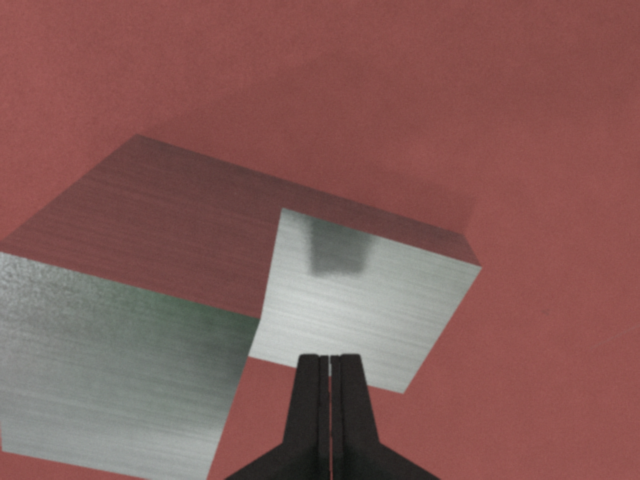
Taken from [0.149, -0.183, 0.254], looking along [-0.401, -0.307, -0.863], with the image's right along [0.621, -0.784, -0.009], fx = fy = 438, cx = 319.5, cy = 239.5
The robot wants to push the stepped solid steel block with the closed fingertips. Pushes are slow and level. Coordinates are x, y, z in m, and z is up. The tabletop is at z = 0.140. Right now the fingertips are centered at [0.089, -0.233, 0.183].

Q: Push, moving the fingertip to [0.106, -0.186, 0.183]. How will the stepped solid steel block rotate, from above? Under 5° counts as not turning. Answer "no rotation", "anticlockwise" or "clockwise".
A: anticlockwise

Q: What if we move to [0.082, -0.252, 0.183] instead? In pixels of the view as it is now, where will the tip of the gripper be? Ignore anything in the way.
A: [372, 427]

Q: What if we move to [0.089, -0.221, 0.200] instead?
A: [282, 419]

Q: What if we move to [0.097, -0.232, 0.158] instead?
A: [345, 286]

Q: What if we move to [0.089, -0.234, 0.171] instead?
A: [331, 343]

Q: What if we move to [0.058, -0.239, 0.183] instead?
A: [275, 452]
